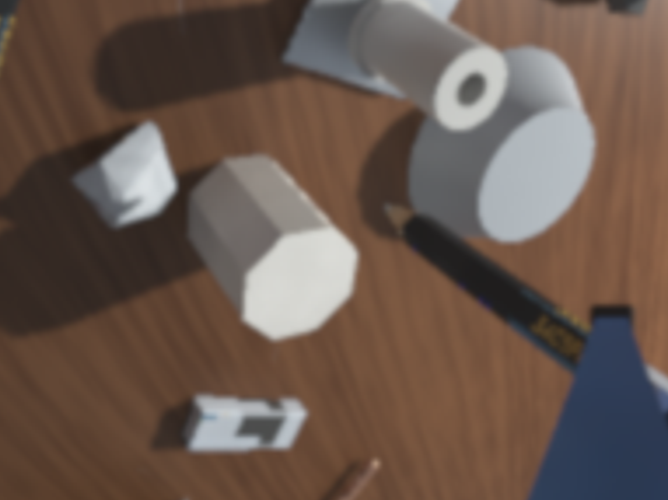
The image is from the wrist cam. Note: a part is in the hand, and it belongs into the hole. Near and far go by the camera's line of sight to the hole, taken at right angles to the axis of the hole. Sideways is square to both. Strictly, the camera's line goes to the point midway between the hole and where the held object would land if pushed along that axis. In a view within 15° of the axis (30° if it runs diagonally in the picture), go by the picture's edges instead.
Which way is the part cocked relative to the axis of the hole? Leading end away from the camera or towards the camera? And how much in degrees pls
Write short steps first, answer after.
Leading end at [386, 206]
50 mm back along its center line: [503, 294]
If it were straight, that would be at [516, 325]
The difference has a component of 25.7 px towards the camera
At about 2.6 px/mm, that's 25.7 / 2.6 = 9.9 mm
Its back end leans asin(9.9 / 50) = 11° that way, so its leading end points away from the camera
Final answer: away, 11 degrees
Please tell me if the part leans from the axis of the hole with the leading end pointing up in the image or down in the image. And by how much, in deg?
down, 5 degrees
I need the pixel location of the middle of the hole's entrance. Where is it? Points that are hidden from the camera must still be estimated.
[471, 89]
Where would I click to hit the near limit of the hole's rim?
[462, 80]
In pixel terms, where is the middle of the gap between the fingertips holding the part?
[612, 353]
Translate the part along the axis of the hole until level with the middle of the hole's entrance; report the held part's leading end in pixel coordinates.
[382, 202]
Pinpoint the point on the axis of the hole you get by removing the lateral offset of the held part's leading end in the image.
[476, 92]
